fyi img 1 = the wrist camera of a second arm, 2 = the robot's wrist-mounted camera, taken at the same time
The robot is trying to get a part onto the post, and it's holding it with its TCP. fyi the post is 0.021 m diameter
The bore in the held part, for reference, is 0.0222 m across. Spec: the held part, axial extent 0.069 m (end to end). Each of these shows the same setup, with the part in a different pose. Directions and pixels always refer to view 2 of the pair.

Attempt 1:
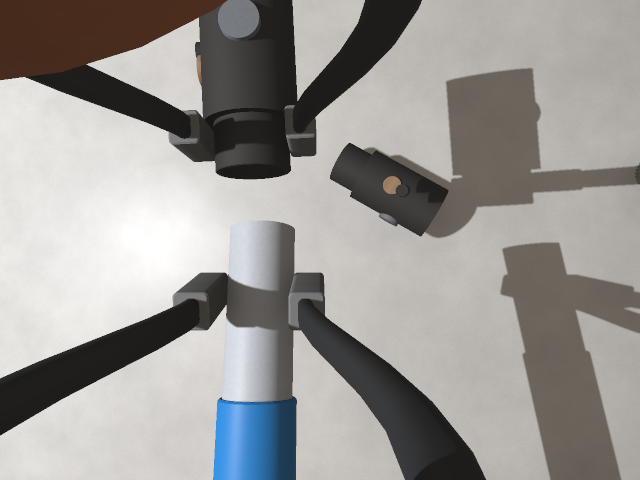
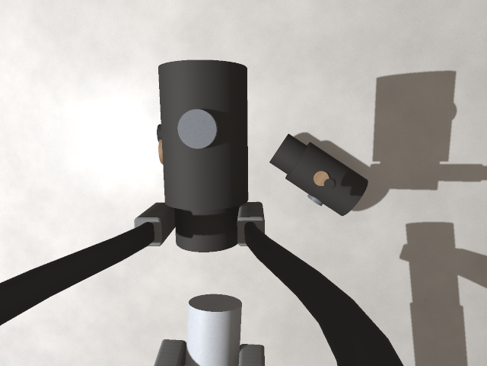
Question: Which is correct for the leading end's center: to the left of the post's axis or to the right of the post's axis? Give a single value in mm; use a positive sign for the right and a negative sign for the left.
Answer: -4.1
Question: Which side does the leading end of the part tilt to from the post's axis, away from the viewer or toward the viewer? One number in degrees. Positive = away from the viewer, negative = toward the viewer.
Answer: 11
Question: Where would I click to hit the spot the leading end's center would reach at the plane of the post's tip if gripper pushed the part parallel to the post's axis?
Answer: [205, 296]

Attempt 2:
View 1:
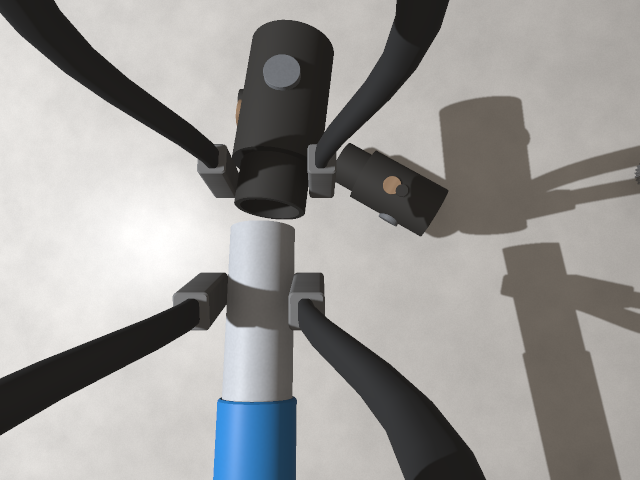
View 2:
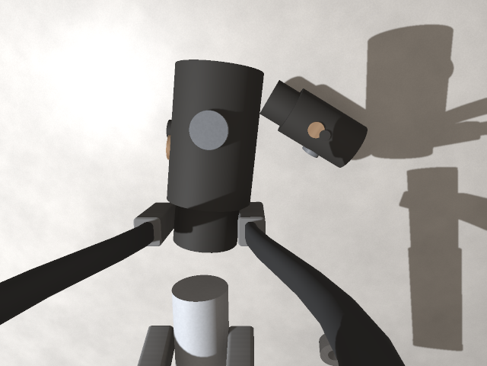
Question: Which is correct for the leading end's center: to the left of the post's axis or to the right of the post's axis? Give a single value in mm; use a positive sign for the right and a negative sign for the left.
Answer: 2.6
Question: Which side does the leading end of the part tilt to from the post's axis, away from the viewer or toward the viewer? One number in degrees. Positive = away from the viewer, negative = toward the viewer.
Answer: 1
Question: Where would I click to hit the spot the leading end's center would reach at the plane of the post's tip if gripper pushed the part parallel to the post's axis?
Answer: [206, 268]

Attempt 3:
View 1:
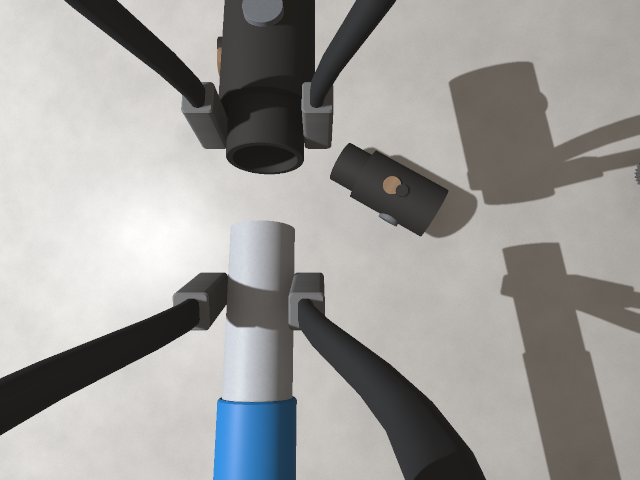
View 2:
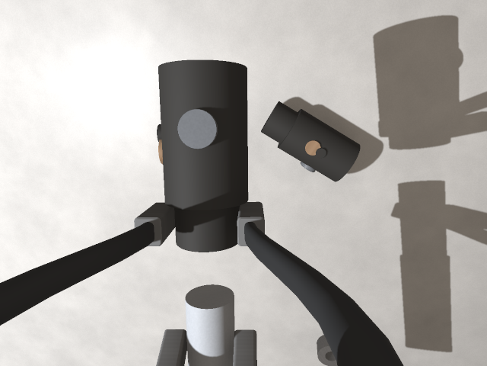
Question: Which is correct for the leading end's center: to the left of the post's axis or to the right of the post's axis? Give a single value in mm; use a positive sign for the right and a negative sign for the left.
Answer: 0.0
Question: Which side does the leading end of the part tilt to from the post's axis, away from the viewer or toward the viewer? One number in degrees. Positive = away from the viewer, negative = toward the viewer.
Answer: 0
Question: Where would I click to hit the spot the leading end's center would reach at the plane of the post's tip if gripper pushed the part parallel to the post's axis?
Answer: [209, 295]

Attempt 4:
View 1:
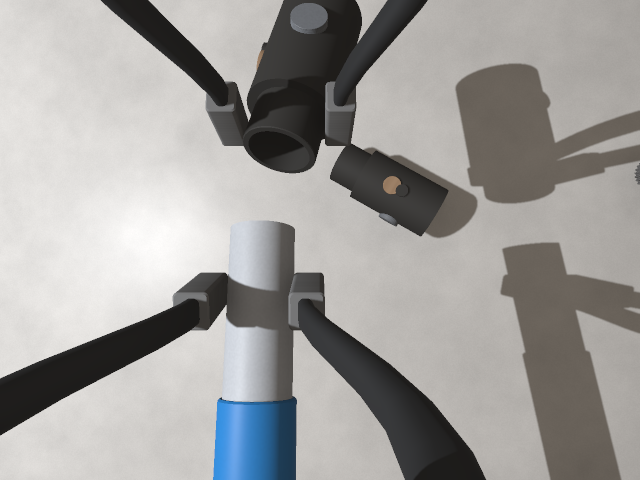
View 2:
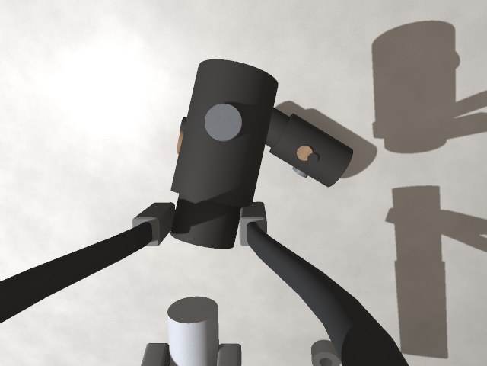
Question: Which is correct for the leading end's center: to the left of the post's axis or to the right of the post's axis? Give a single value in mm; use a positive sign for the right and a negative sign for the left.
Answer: 4.8
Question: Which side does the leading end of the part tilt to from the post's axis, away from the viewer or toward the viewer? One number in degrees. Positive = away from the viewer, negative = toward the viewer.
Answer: -8
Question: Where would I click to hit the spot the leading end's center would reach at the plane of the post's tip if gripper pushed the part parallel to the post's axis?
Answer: [204, 305]

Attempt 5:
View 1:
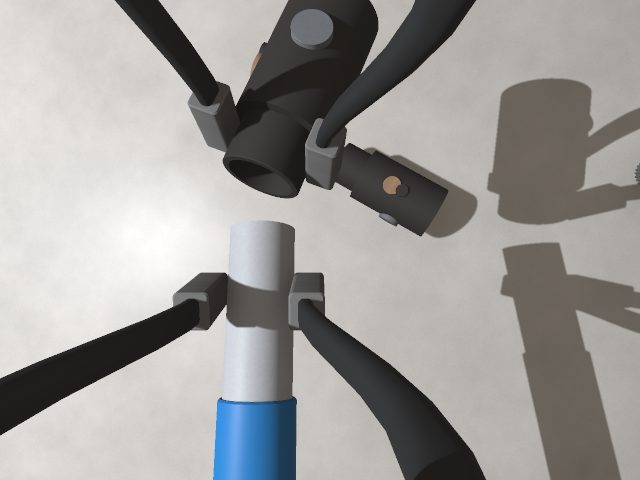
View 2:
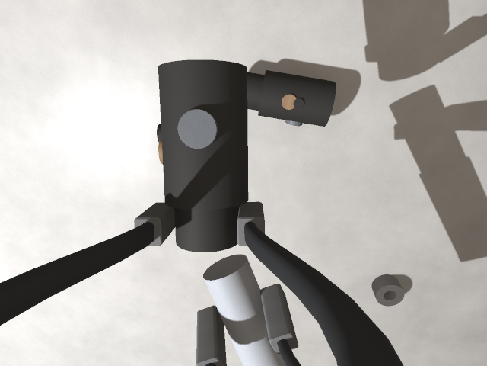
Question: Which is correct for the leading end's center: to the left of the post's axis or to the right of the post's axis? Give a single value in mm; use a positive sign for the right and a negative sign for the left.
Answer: -2.2
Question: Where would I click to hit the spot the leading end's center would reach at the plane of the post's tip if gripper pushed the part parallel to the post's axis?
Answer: [222, 273]
